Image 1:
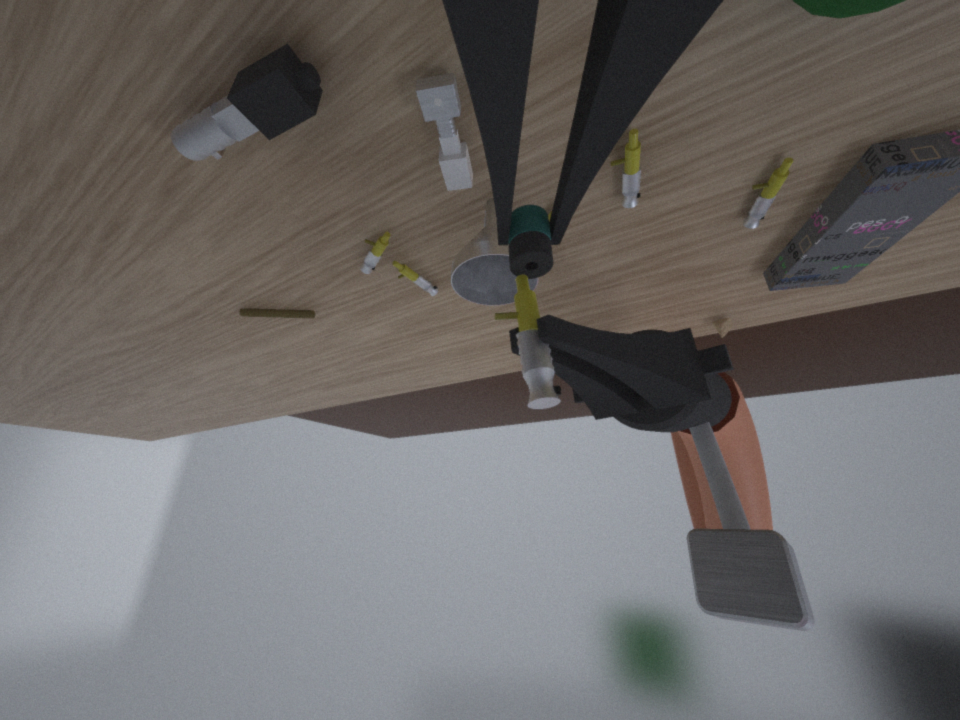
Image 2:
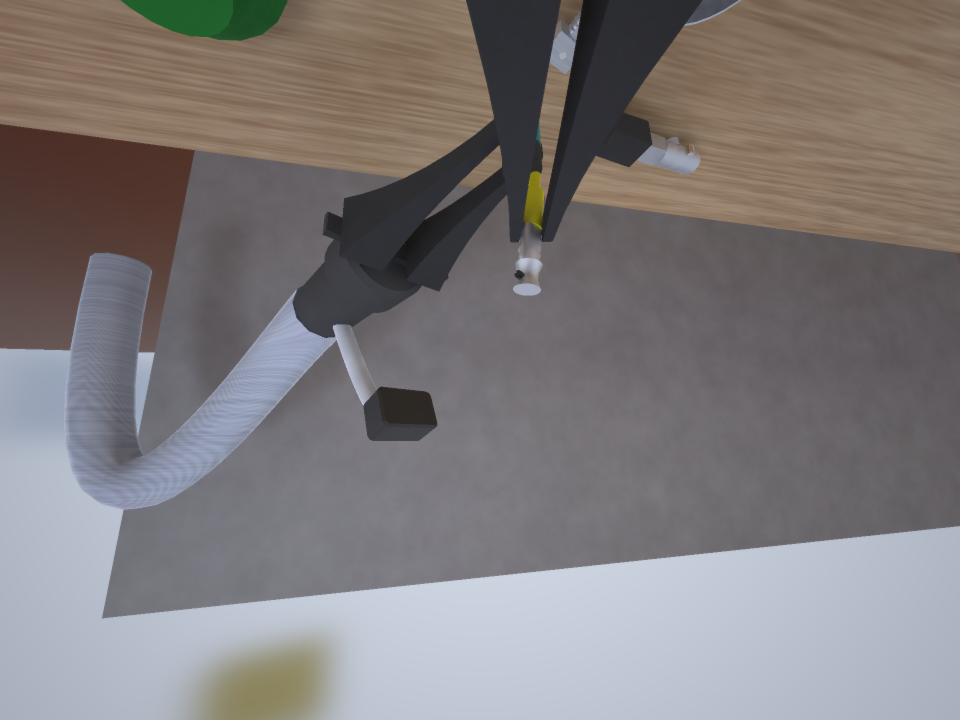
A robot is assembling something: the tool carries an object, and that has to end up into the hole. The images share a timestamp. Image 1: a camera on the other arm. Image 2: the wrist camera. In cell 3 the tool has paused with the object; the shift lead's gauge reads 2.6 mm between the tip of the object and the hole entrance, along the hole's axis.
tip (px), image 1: (521, 278)
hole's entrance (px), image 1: (531, 266)
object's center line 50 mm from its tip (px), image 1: (542, 395)
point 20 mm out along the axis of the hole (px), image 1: (535, 311)
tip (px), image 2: (535, 175)
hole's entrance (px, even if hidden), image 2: (522, 171)
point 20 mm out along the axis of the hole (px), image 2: (524, 211)
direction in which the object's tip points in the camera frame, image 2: [0.10, -0.97, 0.24]
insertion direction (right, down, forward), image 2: [-0.01, -0.97, 0.25]
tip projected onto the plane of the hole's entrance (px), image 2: (535, 170)
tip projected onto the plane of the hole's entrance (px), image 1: (521, 272)
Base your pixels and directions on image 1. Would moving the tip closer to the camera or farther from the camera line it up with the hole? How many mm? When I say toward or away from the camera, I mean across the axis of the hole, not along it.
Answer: closer, 3 mm
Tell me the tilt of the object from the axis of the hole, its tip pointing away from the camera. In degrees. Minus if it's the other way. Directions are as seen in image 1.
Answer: 4
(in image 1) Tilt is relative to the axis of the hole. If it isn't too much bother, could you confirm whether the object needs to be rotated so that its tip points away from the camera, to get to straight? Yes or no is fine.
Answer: No
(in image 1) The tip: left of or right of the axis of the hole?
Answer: left
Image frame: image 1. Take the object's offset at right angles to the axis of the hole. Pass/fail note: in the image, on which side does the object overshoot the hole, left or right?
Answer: Left
